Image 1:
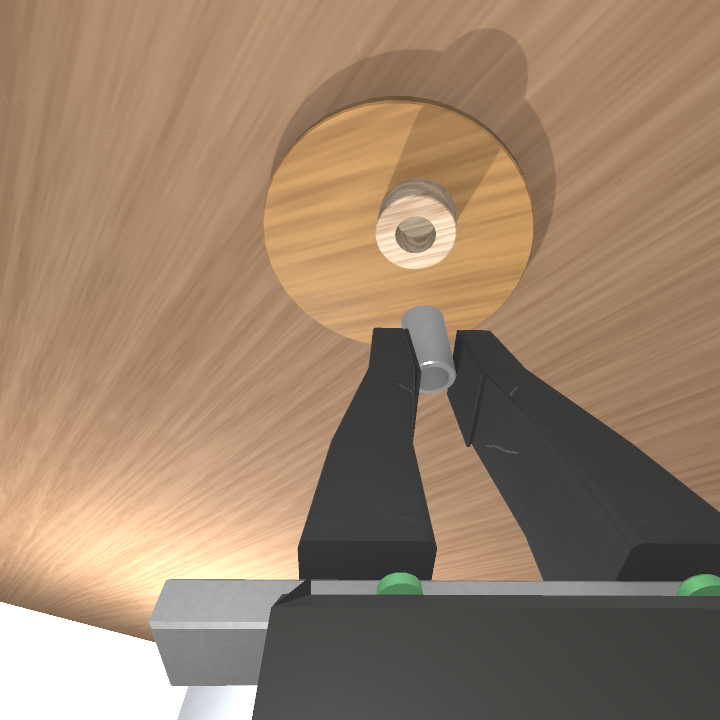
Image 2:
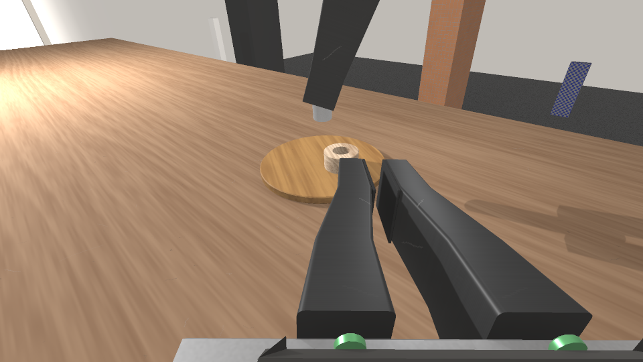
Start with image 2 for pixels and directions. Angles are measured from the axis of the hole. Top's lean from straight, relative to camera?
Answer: 8.0° toward the camera.

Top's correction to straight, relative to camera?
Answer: 8.0° away from the camera.

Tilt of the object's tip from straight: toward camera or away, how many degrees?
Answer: Away, 8.0°

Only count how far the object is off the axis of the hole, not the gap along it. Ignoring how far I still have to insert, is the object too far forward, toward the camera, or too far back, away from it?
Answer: It's too far forward.

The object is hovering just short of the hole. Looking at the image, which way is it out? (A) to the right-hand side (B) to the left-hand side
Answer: B

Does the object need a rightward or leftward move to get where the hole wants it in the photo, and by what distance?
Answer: Rightward, 13.5 mm

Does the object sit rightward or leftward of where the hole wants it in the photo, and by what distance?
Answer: Leftward, 13.5 mm
